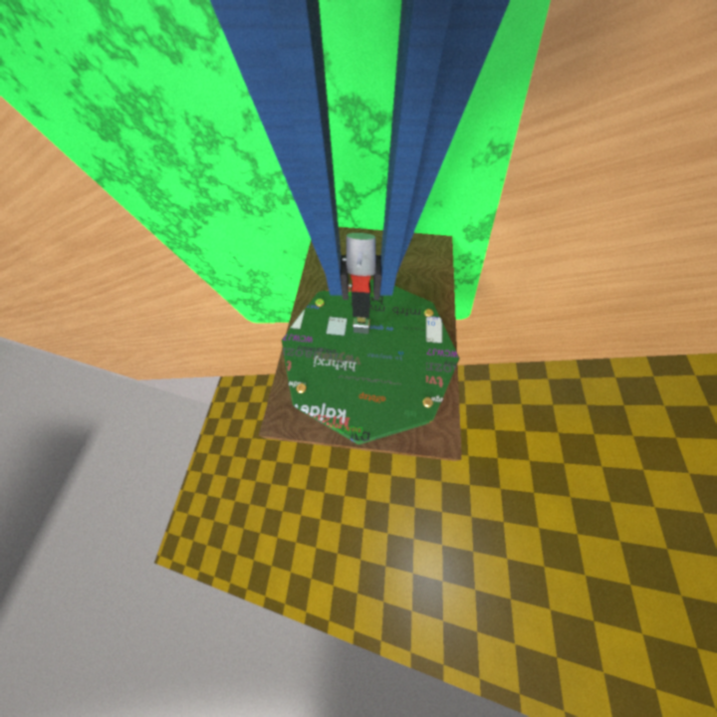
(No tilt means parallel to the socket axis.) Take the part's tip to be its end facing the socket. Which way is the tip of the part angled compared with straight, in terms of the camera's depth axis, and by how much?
Away from the camera, 2°
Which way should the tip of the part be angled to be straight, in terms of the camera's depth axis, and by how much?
Toward the camera, 2°
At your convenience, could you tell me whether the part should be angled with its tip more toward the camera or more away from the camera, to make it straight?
Toward
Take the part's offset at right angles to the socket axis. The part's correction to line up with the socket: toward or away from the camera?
Away
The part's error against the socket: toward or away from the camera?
Toward
